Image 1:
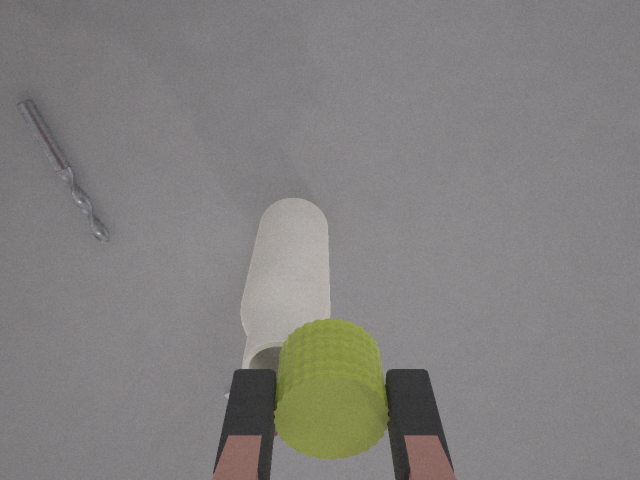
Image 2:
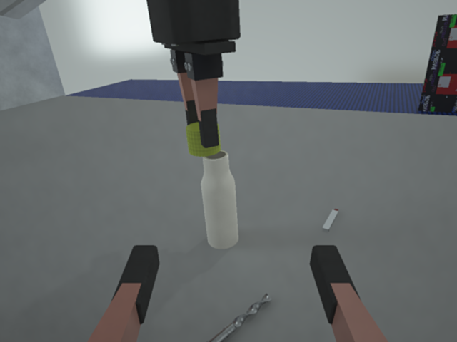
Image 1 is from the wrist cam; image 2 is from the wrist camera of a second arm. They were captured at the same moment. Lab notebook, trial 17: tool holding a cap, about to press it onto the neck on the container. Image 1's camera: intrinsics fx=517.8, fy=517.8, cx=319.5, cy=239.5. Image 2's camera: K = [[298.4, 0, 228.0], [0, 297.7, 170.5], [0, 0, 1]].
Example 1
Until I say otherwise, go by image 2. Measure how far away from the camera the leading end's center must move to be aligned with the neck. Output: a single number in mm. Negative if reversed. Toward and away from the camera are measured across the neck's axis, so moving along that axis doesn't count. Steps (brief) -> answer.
Image 2: leading end at [204, 150], neck at [215, 154]
Image 1: leading end at [329, 358], neck at [279, 370]
Let g be the gap along the axis, d the offset away from image 2's camera, and s the offset to the right in image 2
s ≈ -8.2 mm
In image 2 it looks 4.6 mm out along the axis: 0.92 g + 0.38 d + 0.01 s = 4.6
In image 1 it looks 13.1 mm across the axis (right is positive): 0.98 d - 0.19 s = 13.1
Solving: g = 0.2 mm, d = 11.8 mm
Answer: -11.8
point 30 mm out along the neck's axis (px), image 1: [270, 464]
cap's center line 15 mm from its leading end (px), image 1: [330, 400]
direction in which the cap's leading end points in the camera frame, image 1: [0.00, -0.47, 0.88]
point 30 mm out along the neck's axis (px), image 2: [211, 118]
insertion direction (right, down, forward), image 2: [0.07, 0.90, 0.44]
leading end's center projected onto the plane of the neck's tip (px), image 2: [204, 150]
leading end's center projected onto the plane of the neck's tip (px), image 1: [329, 358]
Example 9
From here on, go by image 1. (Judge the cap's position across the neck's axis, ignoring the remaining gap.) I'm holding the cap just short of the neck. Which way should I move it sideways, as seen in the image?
Left.
